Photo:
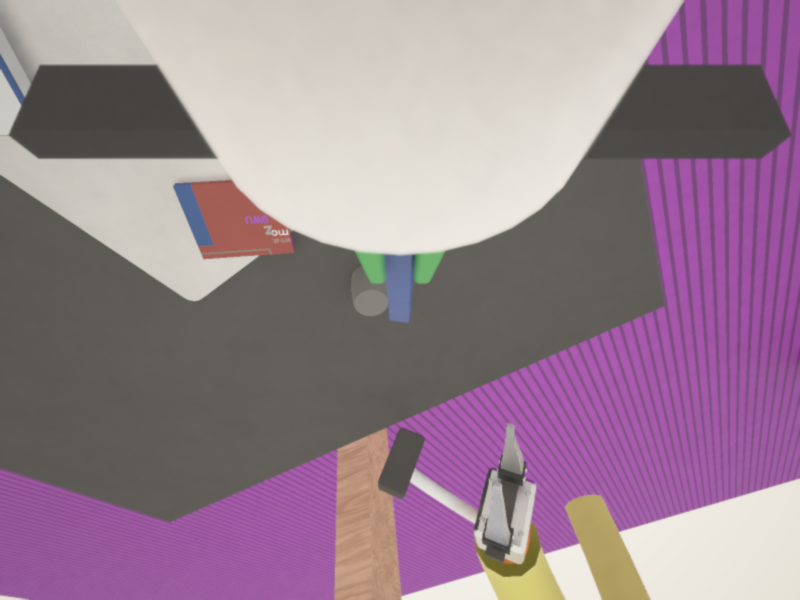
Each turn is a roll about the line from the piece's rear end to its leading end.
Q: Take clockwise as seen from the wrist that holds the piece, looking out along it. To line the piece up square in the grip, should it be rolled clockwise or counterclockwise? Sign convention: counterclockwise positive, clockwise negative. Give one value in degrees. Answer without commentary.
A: 8.9

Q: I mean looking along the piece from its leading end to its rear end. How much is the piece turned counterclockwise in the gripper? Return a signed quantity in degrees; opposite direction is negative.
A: 8.9

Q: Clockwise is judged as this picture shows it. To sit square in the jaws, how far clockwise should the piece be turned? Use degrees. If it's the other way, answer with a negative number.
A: -8.9
